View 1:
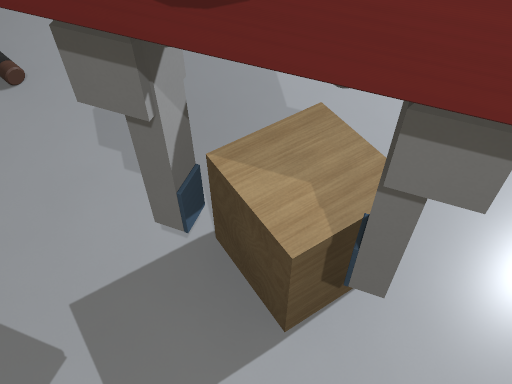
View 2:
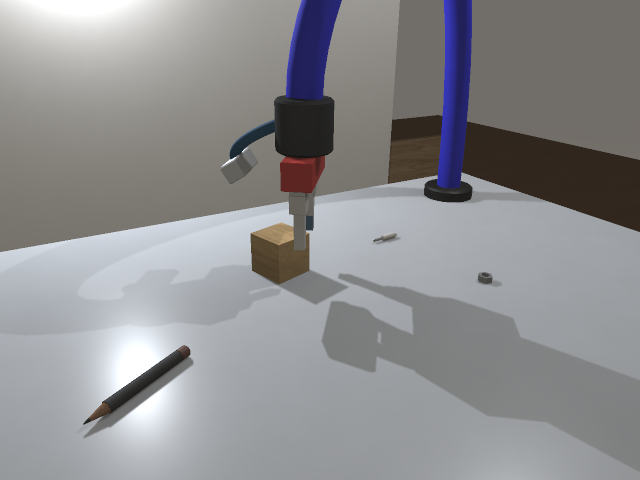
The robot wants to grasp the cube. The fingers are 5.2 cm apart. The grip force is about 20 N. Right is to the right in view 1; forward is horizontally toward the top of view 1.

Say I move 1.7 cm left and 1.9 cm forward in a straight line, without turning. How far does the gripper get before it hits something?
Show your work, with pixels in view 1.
Path of the gripper's tip: (269, 242) to (221, 197)
Height above the table: 5.1 cm to 5.1 cm
After 0.7 cm, a finger hits the cube at (338, 231).
Answer: About 0.7 cm
